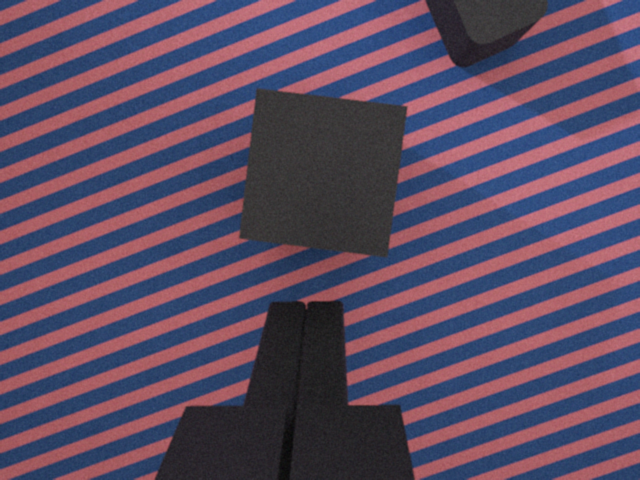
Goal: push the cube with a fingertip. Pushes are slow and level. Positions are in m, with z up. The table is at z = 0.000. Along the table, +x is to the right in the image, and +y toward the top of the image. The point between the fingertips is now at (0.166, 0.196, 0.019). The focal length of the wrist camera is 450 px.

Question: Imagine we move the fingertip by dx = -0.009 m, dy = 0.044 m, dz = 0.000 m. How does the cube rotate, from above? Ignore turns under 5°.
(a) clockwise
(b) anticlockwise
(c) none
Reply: a

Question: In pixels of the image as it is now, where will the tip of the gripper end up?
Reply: (280, 190)

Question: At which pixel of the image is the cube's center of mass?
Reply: (324, 179)

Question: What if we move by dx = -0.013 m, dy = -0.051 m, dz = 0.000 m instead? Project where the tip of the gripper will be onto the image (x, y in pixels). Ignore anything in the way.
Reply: (270, 465)
